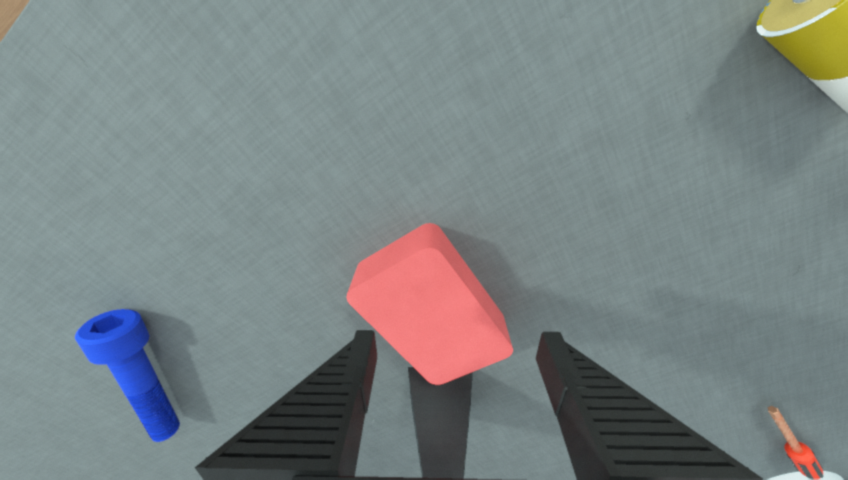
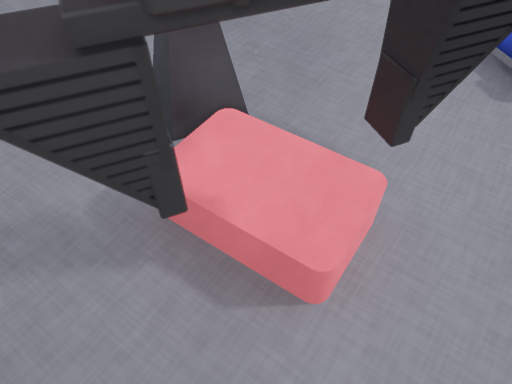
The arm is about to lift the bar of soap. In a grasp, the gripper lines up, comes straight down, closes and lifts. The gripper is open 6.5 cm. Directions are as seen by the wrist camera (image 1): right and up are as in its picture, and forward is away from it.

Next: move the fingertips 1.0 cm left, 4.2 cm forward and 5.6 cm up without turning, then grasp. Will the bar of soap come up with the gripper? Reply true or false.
false

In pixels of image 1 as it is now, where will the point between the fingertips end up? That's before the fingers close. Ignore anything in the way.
[429, 214]

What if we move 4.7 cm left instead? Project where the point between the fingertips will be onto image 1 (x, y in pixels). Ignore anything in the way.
[340, 344]

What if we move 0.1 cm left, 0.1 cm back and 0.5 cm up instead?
[454, 332]

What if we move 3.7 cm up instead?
[456, 253]

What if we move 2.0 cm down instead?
[457, 393]

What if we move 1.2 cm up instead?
[456, 315]

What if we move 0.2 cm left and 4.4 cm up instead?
[451, 236]

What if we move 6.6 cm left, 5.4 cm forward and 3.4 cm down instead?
[333, 371]
